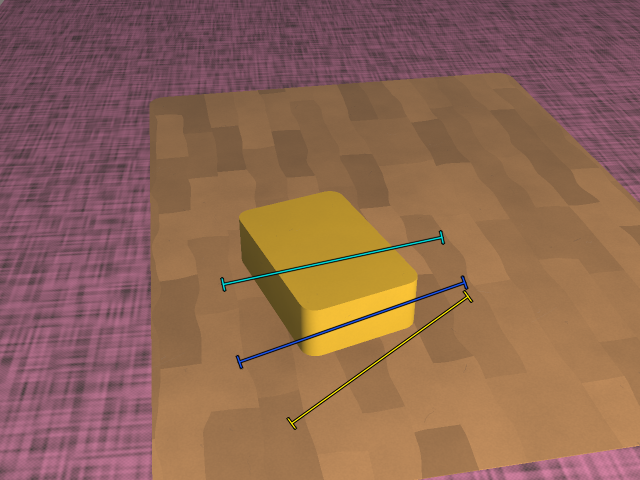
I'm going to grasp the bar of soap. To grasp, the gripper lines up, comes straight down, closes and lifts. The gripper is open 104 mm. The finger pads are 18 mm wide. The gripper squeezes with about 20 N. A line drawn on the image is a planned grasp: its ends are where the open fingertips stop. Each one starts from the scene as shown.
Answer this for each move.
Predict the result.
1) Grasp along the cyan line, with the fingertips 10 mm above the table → It's held firmly, and lifts cleanly.
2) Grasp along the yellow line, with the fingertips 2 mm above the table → A finger catches its edge, and pushes it aside.
